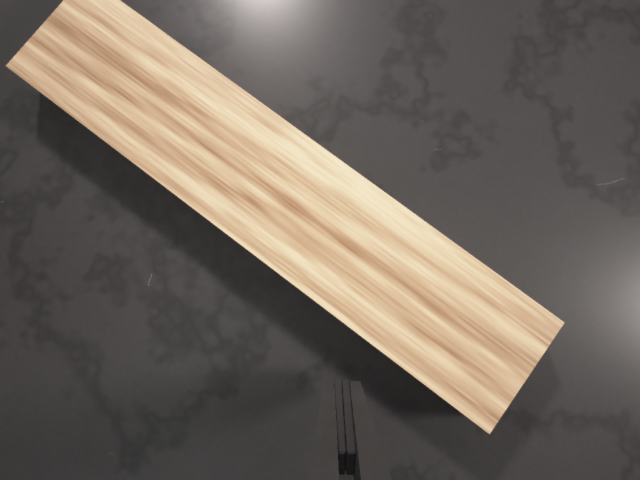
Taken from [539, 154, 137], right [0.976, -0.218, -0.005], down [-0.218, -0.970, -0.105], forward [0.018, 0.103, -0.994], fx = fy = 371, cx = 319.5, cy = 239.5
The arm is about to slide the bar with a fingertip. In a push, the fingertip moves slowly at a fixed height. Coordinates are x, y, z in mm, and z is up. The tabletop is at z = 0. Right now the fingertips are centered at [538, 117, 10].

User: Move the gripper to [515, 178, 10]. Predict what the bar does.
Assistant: It slides along with almost no turn.
